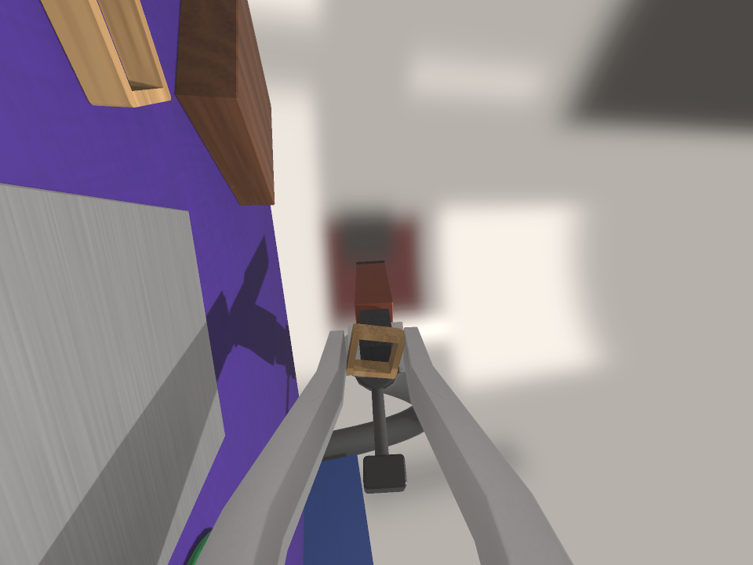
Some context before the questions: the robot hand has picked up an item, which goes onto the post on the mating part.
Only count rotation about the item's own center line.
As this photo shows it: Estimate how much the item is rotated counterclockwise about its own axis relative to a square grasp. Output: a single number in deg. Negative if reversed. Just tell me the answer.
-12.9

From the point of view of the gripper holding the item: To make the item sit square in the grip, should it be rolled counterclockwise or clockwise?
counterclockwise

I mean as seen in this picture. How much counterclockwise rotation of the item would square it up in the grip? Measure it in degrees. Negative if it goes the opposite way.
12.9

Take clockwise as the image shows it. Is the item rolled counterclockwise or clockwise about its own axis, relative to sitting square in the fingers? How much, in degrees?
clockwise, 12.9°

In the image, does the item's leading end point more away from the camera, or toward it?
away
